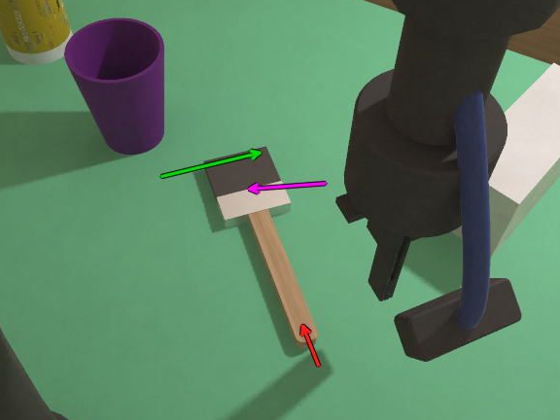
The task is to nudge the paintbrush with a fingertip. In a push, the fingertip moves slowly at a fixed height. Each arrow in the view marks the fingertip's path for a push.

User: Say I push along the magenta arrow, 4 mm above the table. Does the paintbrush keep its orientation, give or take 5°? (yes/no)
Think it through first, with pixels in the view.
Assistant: The push goes from [325, 183] to [249, 189].
In the view, it goes mostly left.
The center of mass is at [259, 217].
The push's line passes above the center of mass.
Pushing left, above the center of mass, turns it counterclockwise.
Answer: no
